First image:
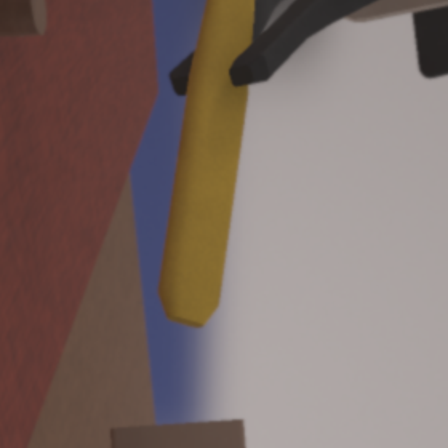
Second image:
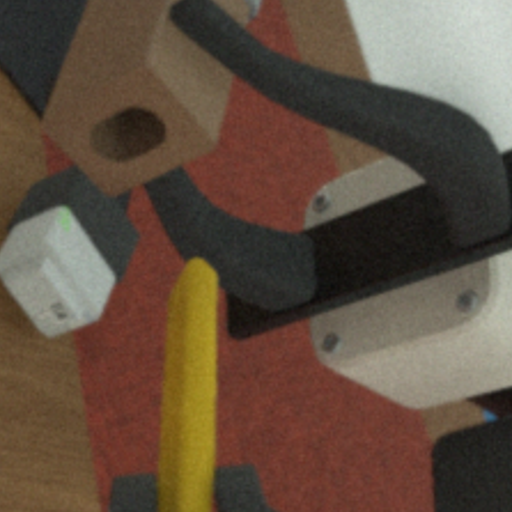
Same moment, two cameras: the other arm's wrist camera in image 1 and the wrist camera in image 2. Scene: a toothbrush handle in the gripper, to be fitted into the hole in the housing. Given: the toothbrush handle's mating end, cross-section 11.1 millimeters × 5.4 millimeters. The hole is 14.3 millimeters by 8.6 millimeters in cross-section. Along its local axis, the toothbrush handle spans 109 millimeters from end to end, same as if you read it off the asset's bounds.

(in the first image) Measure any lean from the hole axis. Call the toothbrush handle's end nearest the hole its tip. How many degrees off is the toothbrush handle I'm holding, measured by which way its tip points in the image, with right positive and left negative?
-12°
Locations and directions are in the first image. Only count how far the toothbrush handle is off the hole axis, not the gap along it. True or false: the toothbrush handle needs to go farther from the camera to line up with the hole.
True
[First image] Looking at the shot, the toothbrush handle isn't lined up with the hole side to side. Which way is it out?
Right
